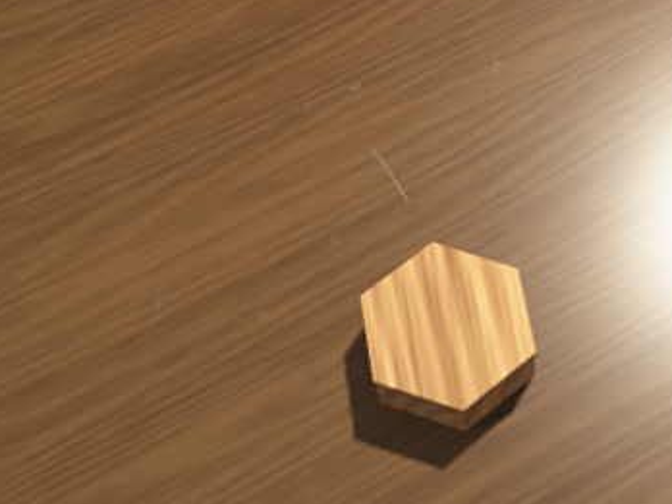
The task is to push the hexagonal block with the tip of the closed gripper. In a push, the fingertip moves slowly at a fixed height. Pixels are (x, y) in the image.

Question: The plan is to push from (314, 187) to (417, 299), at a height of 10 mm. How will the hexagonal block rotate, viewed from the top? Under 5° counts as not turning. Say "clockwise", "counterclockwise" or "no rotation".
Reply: no rotation
